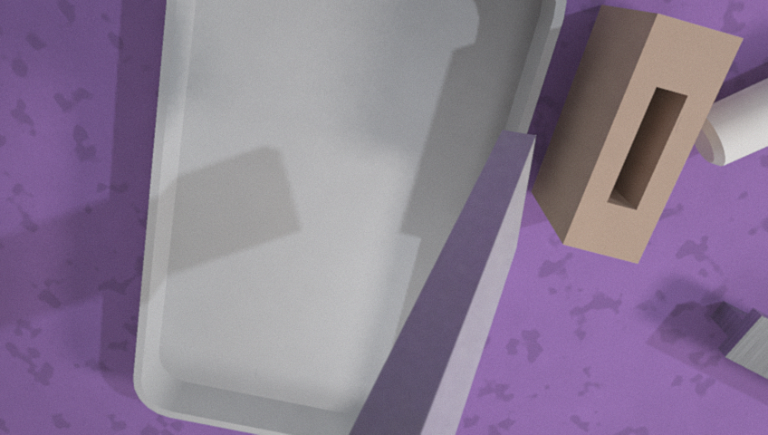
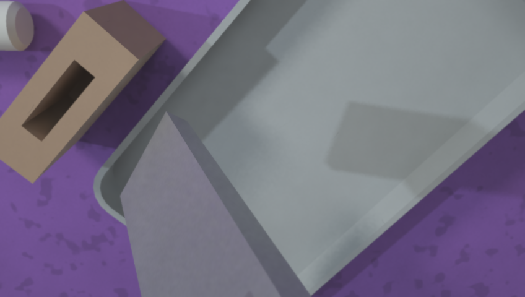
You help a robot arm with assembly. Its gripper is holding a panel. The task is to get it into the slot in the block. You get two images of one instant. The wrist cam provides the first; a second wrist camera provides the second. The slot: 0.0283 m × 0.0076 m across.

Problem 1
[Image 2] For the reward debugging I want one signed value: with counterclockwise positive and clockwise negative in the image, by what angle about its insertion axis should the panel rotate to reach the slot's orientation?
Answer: -11°
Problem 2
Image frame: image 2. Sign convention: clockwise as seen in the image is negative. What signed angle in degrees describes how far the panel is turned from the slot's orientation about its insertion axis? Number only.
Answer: 11
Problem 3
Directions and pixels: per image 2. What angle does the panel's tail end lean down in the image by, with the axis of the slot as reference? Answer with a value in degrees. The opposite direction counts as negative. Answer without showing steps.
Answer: 0
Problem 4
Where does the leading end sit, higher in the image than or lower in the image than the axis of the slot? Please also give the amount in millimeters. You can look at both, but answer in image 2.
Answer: 11.8 mm lower
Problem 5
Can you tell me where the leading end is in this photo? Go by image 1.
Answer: (509, 191)
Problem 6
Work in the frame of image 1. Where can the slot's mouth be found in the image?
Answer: (646, 150)
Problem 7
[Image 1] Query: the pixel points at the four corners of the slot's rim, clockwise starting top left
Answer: (656, 86), (688, 95), (636, 210), (606, 202)
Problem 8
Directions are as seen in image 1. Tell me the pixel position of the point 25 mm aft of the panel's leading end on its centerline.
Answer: (483, 256)
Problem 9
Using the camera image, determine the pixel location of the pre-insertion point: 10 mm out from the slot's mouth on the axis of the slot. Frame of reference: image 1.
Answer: (663, 163)
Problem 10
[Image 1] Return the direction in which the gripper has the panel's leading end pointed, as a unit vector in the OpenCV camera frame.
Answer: [0.35, -0.50, 0.79]
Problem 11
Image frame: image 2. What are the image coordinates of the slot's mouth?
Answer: (57, 102)
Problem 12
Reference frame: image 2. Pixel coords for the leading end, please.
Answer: (153, 158)
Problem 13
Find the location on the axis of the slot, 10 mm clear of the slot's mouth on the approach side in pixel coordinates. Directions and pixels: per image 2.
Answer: (42, 112)
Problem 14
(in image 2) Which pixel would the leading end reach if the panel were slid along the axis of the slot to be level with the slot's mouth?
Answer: (164, 139)
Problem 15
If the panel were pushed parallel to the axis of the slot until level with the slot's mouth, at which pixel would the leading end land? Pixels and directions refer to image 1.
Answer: (498, 170)
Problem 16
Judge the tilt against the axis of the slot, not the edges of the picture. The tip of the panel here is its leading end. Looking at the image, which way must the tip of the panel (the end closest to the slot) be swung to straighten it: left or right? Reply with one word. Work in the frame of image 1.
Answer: left
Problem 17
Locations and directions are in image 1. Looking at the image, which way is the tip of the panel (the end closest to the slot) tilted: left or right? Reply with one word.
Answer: right
